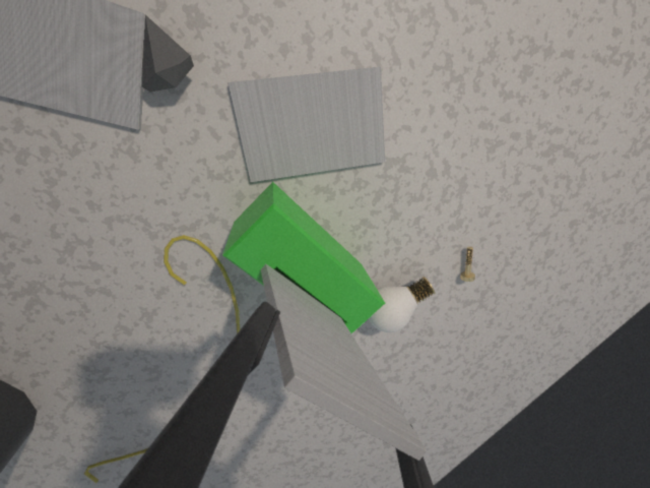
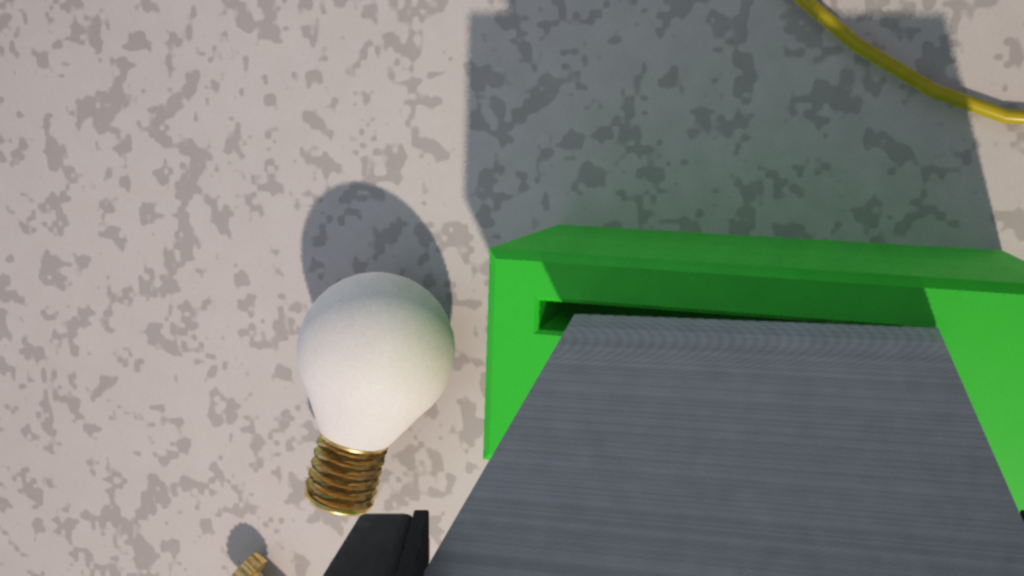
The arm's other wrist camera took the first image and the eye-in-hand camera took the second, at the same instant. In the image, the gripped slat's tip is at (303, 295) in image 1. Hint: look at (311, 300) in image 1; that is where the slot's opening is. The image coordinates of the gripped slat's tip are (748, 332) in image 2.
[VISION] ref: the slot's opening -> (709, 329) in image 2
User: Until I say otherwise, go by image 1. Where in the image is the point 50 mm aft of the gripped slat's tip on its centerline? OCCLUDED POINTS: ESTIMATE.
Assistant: (326, 343)
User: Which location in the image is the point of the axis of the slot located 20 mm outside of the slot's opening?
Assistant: (315, 320)
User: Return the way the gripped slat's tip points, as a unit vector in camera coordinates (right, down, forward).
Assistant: [-0.30, -0.24, 0.92]
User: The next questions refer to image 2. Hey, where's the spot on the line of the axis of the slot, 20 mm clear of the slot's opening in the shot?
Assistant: (699, 352)
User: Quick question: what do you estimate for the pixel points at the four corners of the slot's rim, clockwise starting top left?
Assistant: (538, 300), (898, 329), (895, 361), (537, 330)
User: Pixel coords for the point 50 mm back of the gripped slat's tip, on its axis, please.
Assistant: (736, 472)
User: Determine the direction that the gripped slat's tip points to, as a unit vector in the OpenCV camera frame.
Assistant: [0.25, -0.30, 0.92]
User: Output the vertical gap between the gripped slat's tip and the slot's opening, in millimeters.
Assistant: 1 mm
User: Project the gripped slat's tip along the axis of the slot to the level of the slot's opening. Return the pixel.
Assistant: (748, 331)
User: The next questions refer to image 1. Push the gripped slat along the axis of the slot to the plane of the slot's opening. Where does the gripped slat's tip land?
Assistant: (303, 294)
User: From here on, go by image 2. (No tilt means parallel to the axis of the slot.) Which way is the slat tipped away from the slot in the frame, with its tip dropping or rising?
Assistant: rising
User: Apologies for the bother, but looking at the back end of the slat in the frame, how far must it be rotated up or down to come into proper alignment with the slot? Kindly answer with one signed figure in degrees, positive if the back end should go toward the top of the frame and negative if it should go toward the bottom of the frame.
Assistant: +9°
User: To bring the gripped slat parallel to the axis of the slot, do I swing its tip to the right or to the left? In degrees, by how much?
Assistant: Right, 1°
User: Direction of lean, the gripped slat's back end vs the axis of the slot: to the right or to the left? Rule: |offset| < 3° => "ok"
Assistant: ok
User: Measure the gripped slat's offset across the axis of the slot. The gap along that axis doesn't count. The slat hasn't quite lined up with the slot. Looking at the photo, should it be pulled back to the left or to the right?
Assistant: It should be pulled back to the left.
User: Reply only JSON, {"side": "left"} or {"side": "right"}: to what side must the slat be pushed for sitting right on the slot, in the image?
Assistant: {"side": "left"}
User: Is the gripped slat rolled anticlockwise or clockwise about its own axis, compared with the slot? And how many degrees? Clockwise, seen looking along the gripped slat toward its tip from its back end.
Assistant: Anticlockwise, 2°
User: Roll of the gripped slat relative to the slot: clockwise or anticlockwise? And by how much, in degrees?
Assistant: Anticlockwise, 2°
